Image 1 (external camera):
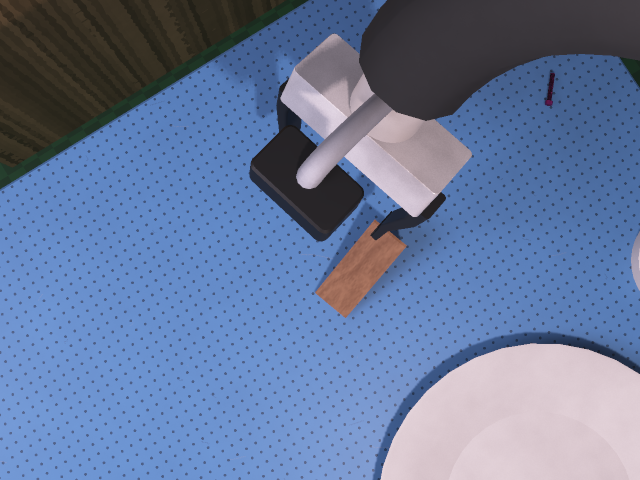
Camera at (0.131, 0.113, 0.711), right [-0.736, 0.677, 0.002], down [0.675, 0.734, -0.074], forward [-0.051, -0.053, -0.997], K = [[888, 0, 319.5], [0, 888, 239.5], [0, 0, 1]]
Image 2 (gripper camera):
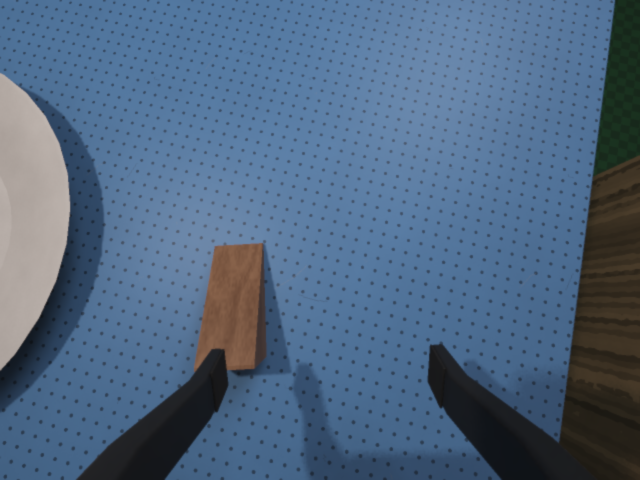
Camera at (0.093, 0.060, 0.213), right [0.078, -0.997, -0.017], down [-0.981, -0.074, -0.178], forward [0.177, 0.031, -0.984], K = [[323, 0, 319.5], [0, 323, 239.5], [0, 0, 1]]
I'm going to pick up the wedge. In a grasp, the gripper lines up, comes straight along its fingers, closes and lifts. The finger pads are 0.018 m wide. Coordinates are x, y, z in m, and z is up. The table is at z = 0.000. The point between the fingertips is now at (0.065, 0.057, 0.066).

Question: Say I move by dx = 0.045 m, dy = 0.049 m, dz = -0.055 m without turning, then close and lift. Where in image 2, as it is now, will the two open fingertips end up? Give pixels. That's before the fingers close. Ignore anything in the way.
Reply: (185, 266) and (323, 263)

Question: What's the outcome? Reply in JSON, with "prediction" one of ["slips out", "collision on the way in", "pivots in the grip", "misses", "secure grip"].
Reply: {"prediction": "secure grip"}

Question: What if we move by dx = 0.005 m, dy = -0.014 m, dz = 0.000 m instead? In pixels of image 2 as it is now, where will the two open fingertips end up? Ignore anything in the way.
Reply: (259, 358) and (460, 354)

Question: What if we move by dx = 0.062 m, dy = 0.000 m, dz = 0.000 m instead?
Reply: (244, 226) and (430, 222)

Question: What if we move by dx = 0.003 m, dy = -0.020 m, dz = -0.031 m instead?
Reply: (282, 352) and (449, 348)

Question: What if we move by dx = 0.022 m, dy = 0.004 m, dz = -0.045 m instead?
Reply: (247, 310) and (397, 307)

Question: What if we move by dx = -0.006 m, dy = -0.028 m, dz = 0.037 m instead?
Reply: (277, 419) and (555, 415)

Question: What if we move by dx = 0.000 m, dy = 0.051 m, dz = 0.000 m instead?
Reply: (110, 357) and (309, 353)

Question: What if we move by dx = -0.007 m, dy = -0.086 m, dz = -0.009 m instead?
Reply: (418, 395) and (614, 392)

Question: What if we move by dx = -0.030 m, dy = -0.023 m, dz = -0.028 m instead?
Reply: (280, 423) and (455, 420)
